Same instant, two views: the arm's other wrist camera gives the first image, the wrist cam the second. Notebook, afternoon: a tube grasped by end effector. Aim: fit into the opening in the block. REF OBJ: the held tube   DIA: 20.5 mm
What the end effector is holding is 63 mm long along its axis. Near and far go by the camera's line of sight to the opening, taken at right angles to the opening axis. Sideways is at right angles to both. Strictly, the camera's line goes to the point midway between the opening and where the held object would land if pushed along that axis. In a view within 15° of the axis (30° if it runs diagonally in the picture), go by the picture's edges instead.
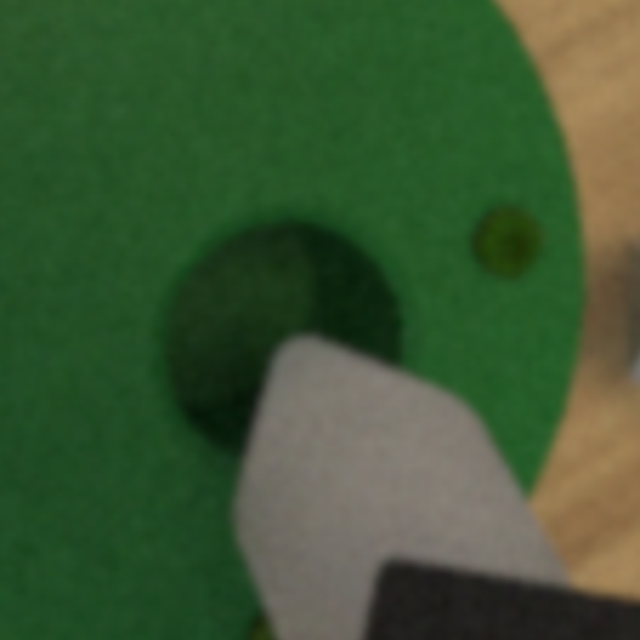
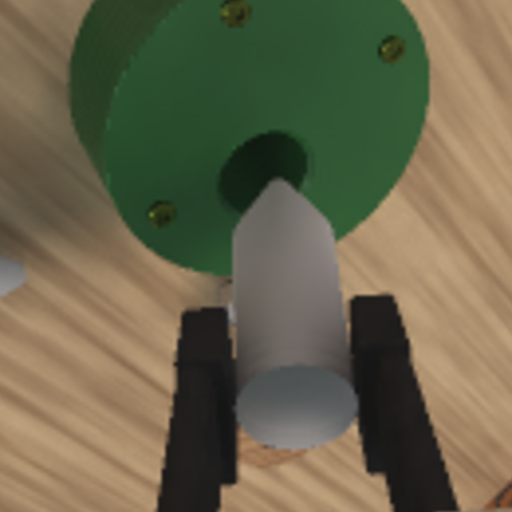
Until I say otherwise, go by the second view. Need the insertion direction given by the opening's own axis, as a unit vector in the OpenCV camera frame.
[-0.37, -0.50, 0.78]
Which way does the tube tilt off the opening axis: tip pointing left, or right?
Right
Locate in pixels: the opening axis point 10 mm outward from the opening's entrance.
(285, 200)
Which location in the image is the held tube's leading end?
(278, 188)
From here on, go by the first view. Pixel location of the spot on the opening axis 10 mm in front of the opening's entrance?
(326, 372)
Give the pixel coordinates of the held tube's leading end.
(303, 364)
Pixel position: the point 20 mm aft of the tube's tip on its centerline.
(373, 507)
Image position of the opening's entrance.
(291, 349)
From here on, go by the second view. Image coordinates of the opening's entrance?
(267, 177)
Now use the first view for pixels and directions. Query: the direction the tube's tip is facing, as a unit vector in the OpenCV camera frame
[-0.34, -0.61, 0.72]
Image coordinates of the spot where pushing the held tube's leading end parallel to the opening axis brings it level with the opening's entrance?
(280, 349)
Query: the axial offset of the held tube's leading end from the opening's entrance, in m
0.0065 m
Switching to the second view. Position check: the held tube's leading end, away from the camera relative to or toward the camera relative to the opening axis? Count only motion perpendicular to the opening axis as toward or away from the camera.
Toward
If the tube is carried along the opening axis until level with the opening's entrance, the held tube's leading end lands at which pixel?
(266, 174)
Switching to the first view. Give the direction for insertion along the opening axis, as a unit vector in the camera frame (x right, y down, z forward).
[-0.38, -0.28, 0.88]
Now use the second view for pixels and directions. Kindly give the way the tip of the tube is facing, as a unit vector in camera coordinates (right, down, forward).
[-0.01, -0.58, 0.81]
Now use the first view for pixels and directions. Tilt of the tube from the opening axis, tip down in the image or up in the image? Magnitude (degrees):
Up, 21°
